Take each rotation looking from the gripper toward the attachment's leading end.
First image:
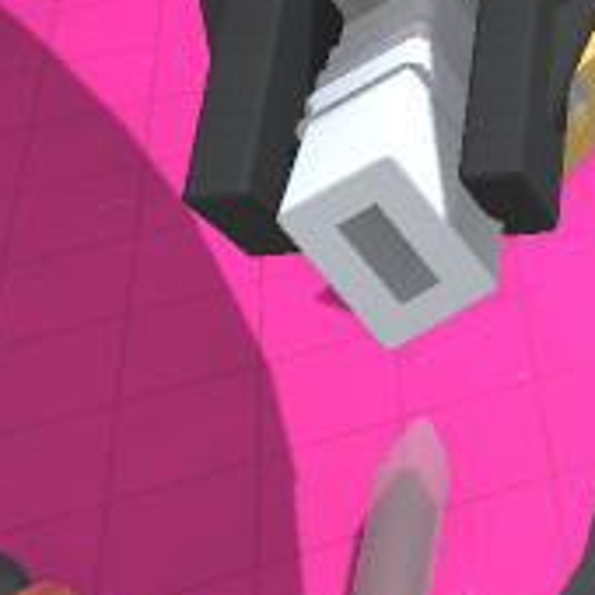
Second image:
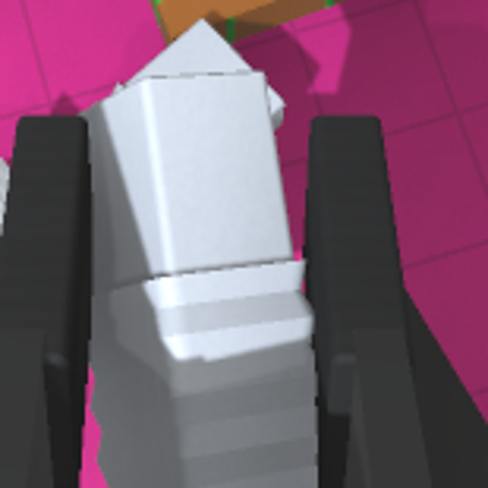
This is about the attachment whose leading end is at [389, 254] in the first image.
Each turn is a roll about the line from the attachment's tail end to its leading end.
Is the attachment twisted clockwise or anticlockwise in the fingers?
Clockwise
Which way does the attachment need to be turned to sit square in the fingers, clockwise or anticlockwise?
Anticlockwise
